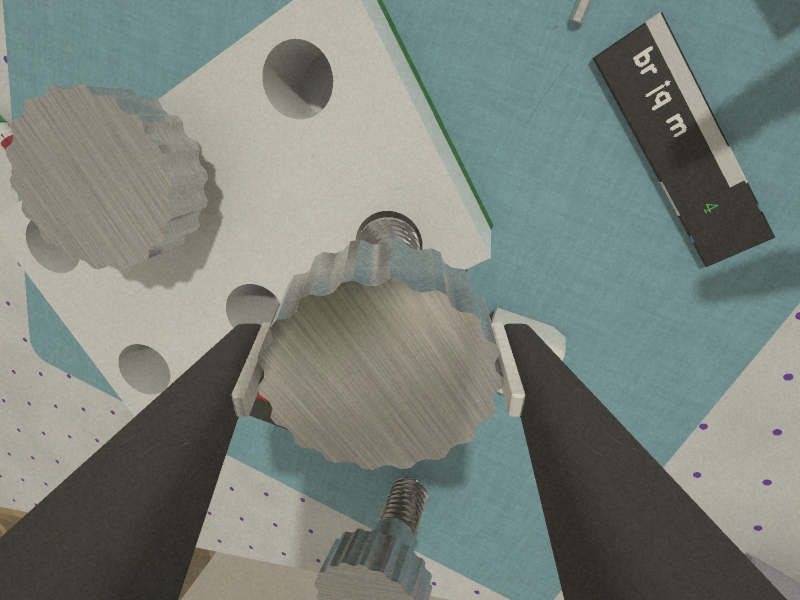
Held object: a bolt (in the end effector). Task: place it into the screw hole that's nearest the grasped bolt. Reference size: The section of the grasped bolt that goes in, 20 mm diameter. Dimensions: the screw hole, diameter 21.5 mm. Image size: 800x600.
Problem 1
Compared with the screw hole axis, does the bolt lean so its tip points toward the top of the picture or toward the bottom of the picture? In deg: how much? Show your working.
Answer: Tip at [388, 245]
50 mm back along its center line: [382, 340]
If it were straight, that would be at [343, 302]
The difference has a component of 38.6 px toward the bottom of the picture
At about 4.22 px/mm, that's 38.6 / 4.22 = 9.1 mm
Its back end leans asin(9.1 / 50) = 10° that way, so its tip points toward the top of the picture
=> Up, 10°

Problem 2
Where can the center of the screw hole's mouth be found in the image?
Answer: [388, 244]

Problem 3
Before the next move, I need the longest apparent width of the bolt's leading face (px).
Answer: 59 px

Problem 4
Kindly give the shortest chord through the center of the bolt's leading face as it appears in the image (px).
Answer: 53 px

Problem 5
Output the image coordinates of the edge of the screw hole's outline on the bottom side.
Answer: [389, 277]

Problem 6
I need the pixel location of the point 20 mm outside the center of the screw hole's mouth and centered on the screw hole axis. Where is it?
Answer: [374, 262]

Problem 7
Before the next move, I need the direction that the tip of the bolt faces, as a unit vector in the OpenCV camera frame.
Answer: [0.00, -0.51, 0.86]

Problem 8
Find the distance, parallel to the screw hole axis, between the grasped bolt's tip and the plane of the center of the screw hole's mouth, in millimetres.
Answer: 2.4 mm

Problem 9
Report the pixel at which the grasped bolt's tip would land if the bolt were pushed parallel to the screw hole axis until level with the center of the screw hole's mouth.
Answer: [389, 244]
